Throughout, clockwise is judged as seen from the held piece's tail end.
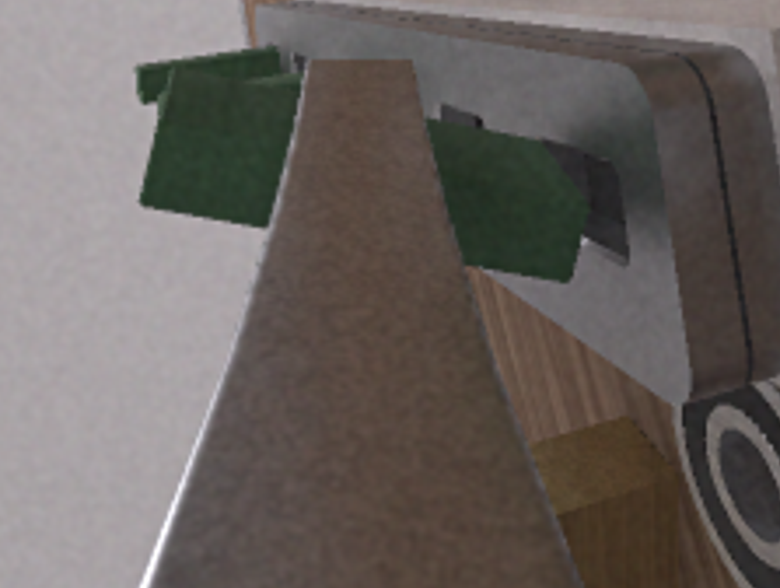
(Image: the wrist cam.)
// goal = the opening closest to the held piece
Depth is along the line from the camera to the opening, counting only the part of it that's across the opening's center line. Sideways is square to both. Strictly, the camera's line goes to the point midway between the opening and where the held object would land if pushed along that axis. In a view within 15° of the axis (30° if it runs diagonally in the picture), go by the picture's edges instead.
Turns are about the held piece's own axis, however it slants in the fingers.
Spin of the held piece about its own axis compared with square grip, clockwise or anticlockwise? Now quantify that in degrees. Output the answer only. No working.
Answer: 10.5° anticlockwise
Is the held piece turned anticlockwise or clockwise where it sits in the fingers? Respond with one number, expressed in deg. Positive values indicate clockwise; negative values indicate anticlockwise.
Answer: -10.5
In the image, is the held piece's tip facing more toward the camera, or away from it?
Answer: Away
